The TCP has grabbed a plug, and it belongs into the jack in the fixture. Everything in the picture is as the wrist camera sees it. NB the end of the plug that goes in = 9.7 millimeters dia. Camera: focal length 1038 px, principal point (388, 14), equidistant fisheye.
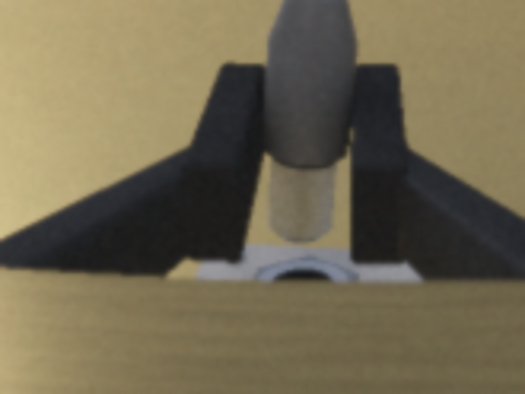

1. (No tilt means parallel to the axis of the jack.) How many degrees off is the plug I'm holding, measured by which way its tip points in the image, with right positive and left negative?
-6°
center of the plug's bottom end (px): (299, 232)
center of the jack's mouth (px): (301, 285)
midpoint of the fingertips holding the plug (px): (309, 105)
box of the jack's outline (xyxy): [269, 268, 334, 303]
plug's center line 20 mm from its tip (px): (307, 109)
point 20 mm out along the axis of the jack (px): (295, 170)
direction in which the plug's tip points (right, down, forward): [-0.09, 0.96, 0.27]
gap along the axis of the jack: 9.5 mm
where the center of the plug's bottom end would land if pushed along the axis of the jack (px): (302, 285)
